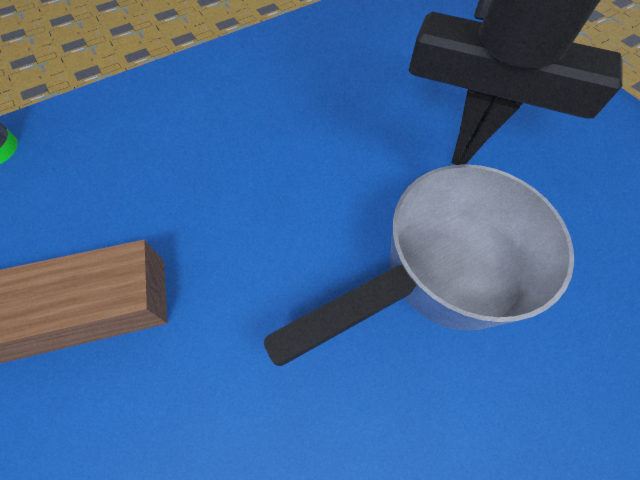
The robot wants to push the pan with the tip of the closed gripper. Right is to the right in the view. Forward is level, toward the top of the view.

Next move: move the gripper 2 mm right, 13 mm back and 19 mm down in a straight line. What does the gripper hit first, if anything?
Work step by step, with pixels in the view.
Path of the gripper's tip: [458, 161] to [455, 184]
Height above the table: 50 mm to 31 mm
After 10 mm, a finger hits the pan at [472, 165].
Answer: The pan
